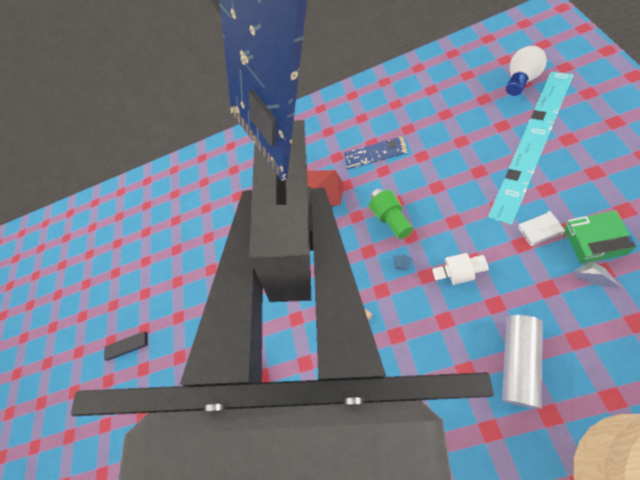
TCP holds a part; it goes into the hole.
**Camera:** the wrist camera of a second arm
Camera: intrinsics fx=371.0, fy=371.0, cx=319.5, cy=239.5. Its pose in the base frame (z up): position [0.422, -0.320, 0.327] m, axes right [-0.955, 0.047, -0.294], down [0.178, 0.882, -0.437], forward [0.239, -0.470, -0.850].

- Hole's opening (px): (281, 165)
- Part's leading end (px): (258, 144)
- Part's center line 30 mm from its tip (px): (256, 37)
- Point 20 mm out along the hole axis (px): (273, 113)
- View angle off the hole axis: 37 degrees
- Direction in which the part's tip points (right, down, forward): [-0.14, 0.41, 0.90]
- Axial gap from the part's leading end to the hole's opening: 10.5 mm
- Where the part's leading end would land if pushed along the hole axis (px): (263, 169)
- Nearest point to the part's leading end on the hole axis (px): (277, 140)
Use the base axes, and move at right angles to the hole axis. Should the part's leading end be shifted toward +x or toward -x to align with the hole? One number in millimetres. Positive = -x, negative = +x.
4.6
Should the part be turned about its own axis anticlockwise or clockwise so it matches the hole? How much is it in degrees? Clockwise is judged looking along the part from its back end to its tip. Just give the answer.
Clockwise, 33 degrees
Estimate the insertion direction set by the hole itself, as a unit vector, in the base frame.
[0.30, -0.05, -0.95]
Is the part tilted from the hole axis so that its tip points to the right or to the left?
Left
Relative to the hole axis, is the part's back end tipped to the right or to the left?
Right
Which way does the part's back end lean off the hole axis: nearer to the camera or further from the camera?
Nearer
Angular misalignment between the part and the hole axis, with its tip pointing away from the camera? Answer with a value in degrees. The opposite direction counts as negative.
2
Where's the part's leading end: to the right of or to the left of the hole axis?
Left
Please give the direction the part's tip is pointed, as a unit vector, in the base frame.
[0.42, -0.07, -0.90]
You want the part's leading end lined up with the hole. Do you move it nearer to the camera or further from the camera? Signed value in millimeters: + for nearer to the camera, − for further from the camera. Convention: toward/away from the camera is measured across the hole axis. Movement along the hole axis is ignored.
-0.4
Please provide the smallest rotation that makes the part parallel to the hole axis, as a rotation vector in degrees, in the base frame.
[1, 8, 0]
